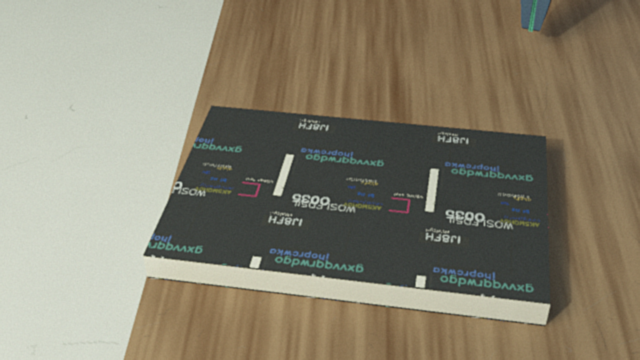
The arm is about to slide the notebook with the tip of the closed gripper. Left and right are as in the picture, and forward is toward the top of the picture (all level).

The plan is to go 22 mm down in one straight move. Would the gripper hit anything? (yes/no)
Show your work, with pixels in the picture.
Path of the gripper's tip: (534, 22) to (527, 61)
Height above the table: 13 mm to -10 mm
After 13 mm, a finger hits the table at (527, 55).
Answer: yes
